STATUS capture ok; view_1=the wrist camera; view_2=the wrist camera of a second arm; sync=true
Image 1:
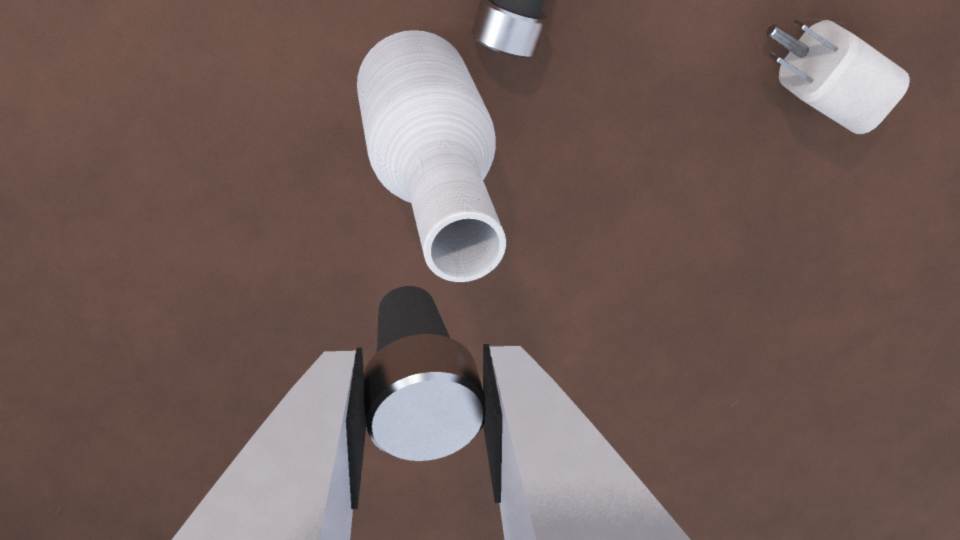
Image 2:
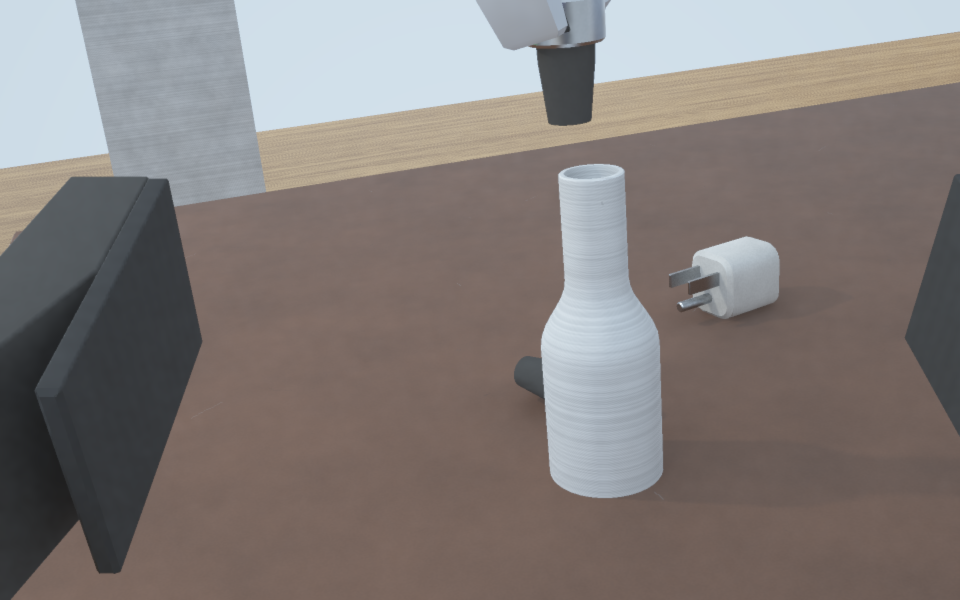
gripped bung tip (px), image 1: (406, 308)
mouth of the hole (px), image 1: (465, 248)
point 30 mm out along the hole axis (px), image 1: (489, 324)
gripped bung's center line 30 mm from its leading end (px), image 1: (424, 402)
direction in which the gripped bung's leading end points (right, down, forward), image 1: [-0.19, -0.56, 0.80]
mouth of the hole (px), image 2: (591, 171)
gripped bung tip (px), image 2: (569, 121)
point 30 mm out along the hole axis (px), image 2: (586, 74)
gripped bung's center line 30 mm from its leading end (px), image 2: (563, 14)
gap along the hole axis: 19 mm
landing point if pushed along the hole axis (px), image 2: (573, 186)
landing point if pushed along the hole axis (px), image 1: (397, 260)
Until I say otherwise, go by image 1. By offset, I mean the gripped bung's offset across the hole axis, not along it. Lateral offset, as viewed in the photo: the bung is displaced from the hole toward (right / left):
Left
